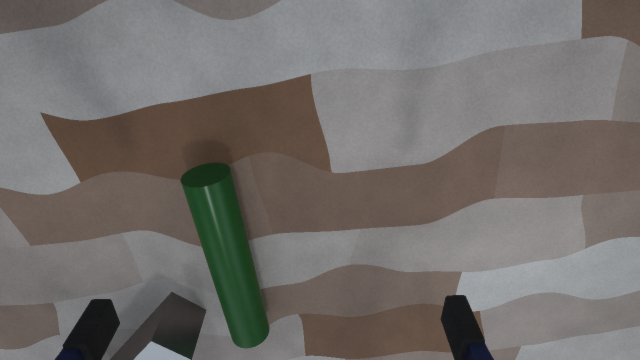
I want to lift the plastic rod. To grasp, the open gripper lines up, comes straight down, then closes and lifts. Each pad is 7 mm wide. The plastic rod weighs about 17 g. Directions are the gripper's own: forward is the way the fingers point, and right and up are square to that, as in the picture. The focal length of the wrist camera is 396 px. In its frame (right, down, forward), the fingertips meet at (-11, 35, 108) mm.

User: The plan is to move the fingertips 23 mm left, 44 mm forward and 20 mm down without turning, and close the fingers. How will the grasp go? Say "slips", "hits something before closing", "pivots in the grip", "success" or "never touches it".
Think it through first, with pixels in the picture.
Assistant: Open fingertips: (118, 258) and (345, 255)
Their height above the table: 8 mm
Way in: clear.
The fingers overlap it by 9 mm from their tips.
Width at the pads: 17 mm
Once gripped, the pads press on it about 5° from head-on.
Weight: about 17 g
Center of mass: (231, 263), 3 mm horizontally from the middle of where it's gripped
The pads can hold that.
Answer: success
